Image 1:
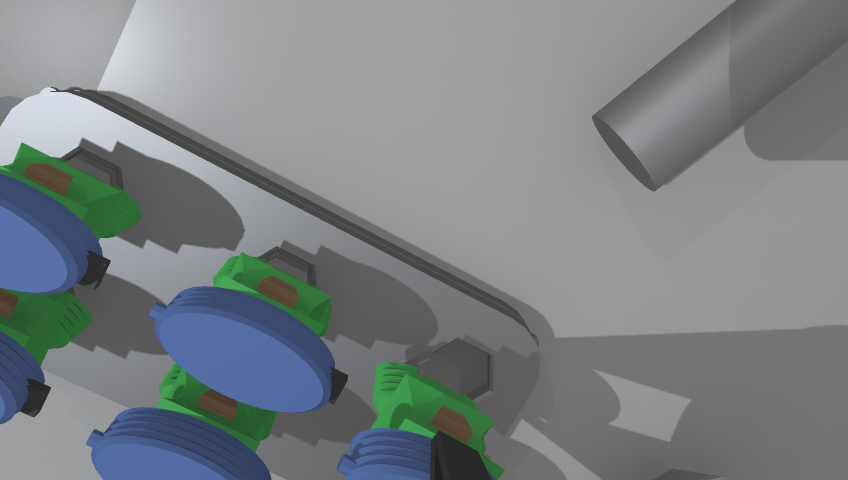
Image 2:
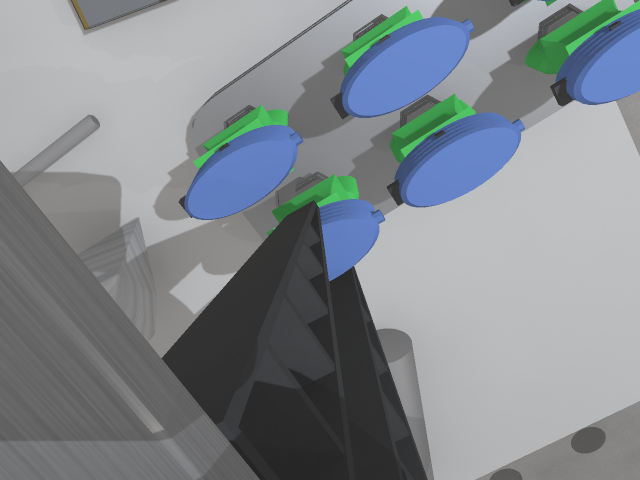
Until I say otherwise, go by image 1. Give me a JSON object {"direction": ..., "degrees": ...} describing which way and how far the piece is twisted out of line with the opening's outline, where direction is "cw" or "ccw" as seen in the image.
{"direction": "cw", "degrees": 2}
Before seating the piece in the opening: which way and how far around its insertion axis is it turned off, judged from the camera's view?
clockwise 2°
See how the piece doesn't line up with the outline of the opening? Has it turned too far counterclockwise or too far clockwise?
clockwise
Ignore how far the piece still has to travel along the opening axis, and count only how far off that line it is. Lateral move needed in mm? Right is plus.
8.0 mm
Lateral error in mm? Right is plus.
-8.0 mm
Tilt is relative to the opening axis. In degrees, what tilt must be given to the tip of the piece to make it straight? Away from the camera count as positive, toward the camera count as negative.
+3°
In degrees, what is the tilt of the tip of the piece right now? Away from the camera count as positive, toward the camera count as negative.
-3°
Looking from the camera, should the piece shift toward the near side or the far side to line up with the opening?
Far side
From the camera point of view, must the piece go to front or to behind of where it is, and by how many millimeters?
To behind, 3.5 mm
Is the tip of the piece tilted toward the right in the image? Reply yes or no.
yes
